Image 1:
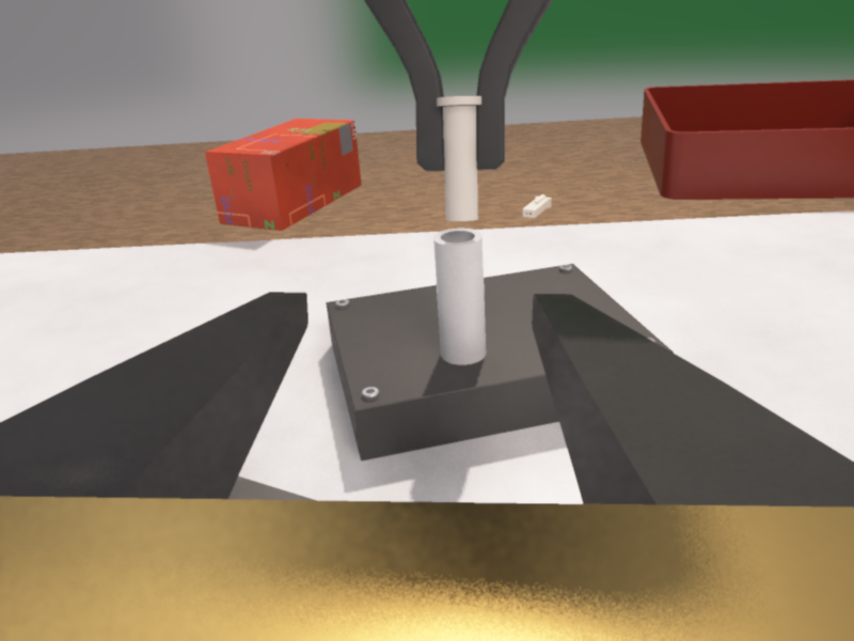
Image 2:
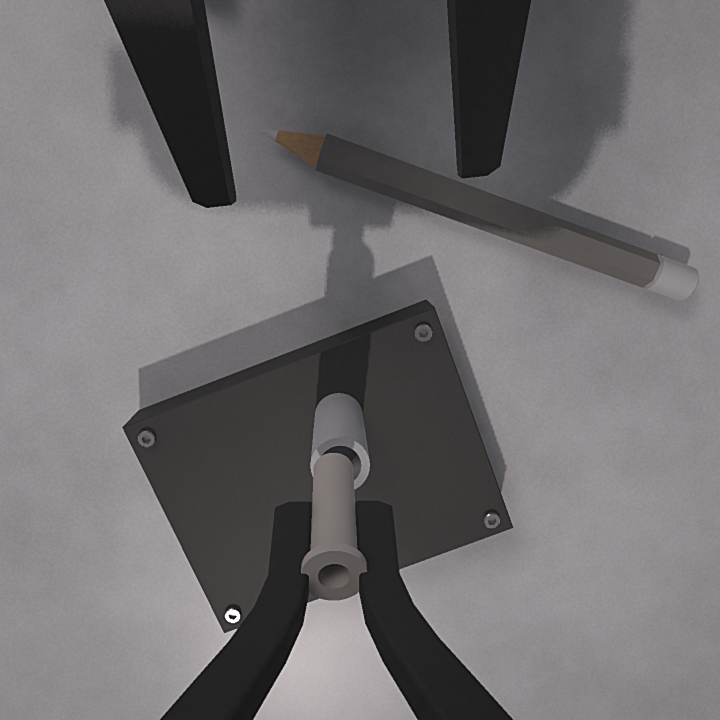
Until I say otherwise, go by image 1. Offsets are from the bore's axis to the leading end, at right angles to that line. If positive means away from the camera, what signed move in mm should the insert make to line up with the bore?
+1.6 mm
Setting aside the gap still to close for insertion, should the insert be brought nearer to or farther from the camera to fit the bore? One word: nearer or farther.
farther
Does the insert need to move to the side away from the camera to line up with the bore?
Yes
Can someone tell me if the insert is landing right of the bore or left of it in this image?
It's landing right of it.
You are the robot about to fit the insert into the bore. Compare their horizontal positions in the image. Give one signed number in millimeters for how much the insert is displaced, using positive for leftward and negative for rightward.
-1.4 mm
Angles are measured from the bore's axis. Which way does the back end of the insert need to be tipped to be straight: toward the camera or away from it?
The back end needs to be tipped toward the camera.
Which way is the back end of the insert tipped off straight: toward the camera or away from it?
The back end is tipped away from the camera.
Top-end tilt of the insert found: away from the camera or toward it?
The top end is tilted 13.4° away from the camera.
